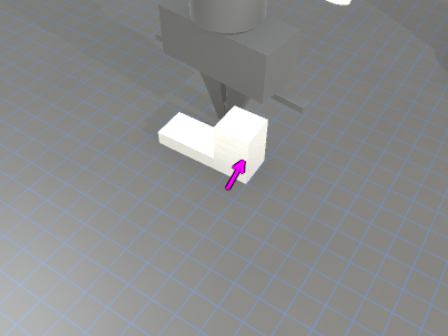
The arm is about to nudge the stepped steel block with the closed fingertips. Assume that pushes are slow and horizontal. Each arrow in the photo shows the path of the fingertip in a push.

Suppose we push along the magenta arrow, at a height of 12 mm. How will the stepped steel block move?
It slides, and turns counterclockwise by about 5° (seen from above).
